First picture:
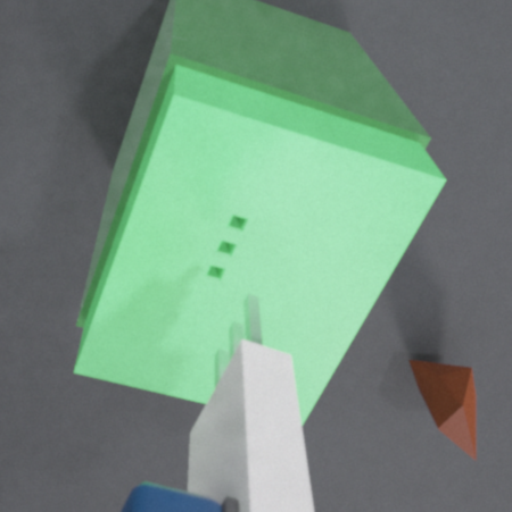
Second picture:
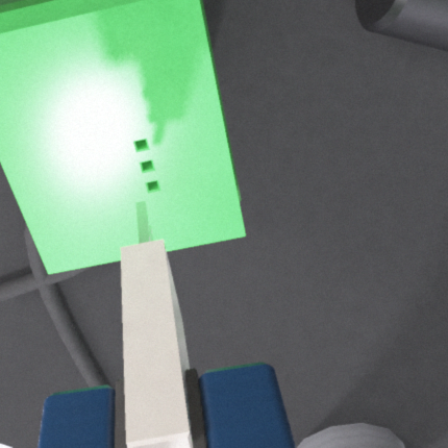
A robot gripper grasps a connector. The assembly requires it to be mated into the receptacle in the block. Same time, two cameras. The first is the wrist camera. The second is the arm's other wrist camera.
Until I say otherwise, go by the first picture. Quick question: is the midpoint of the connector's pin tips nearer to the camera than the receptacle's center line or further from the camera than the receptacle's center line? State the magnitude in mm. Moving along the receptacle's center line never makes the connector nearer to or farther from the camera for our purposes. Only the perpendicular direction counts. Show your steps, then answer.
The first picture: tip at (236, 326), receptacle at (225, 248)
The second picture: tip at (147, 229), receptacle at (147, 166)
Let g be the gap along the axis, d the offset away from the first picture's camera, and s the offset to the right in the first picture
s ≈ 0.6 mm
In the first picture it looks 10.3 mm out along the axis: 0.61 g + 0.8 d = 10.3
In the second picture it looks 10.0 mm out along the axis: 0.61 g - 0.66 d + 0.44 s = 10.0
Solving: g = 16.4 mm, d = 0.4 mm
So: 0.4 mm further

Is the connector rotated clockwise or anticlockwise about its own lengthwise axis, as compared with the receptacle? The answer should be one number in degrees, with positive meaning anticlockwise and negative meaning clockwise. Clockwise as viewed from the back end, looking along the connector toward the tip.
-2

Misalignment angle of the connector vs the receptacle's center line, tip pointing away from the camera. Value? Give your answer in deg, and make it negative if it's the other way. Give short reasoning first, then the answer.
If it were straight, the connector would be seen about 44° from end-on
It's seen about 43° from end-on
Its back end leans 44 - 43 = 1° nearer to the camera, so its tip points further from the camera
So: 1

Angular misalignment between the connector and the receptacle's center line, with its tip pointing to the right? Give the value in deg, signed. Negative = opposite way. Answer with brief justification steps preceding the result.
Tip at (236, 326)
20 mm back along its center line: (241, 466)
If it were straight, that would be at (247, 466)
The difference has a component of 6.1 px to the left
At about 9.56 px/mm, that's 6.1 / 9.56 = 0.6 mm
Its back end leans asin(0.6 / 20) = 2° that way, so its tip points to the right
So: 2

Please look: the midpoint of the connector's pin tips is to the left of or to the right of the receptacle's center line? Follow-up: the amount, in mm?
0.6 mm right

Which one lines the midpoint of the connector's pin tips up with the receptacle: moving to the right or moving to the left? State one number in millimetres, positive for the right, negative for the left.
-0.6
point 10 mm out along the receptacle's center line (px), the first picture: (229, 291)
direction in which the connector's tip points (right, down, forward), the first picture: [0.01, -0.40, 0.92]
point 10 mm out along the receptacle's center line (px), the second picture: (149, 201)
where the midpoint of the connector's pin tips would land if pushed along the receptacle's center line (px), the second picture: (143, 166)
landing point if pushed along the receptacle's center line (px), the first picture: (229, 250)
